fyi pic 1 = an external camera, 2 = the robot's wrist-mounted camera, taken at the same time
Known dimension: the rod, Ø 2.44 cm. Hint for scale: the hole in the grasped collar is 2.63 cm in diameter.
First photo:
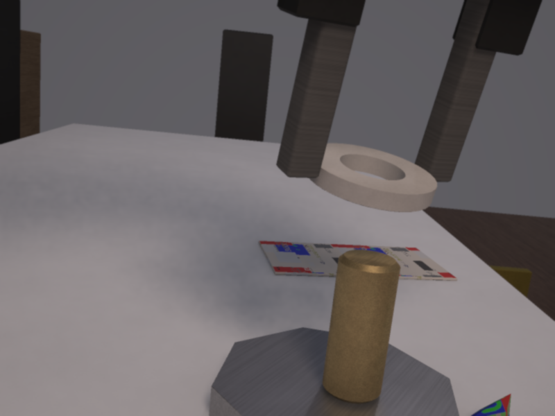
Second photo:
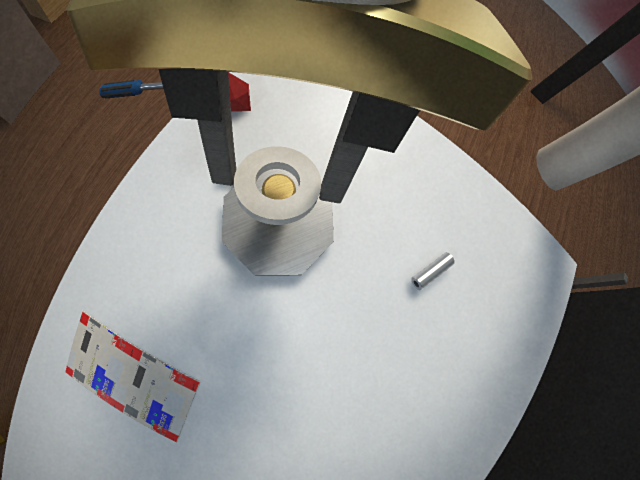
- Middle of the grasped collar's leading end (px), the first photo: (367, 183)
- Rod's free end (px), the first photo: (370, 257)
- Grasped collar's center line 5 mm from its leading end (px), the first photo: (371, 171)
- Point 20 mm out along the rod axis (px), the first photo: (377, 208)
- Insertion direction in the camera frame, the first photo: [-0.10, 0.97, 0.22]
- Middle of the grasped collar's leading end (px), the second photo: (277, 186)
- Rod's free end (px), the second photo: (278, 188)
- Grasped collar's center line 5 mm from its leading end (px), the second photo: (277, 182)
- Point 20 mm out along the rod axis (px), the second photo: (280, 178)
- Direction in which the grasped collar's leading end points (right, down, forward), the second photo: [-0.17, 0.37, 0.92]
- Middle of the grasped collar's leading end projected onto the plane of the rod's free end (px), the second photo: (276, 200)
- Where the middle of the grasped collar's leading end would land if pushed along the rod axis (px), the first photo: (358, 250)
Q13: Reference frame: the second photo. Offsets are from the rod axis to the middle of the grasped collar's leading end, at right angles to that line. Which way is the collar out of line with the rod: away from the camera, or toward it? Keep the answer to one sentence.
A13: It is out of line toward the camera.
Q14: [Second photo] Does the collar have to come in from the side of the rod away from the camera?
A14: No
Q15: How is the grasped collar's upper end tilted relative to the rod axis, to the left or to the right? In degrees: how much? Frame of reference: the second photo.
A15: 0°
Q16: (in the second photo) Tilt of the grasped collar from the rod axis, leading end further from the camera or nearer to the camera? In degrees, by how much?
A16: Nearer, 12°
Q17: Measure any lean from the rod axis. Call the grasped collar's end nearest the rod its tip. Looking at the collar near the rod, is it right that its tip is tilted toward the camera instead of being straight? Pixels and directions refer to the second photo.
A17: Yes
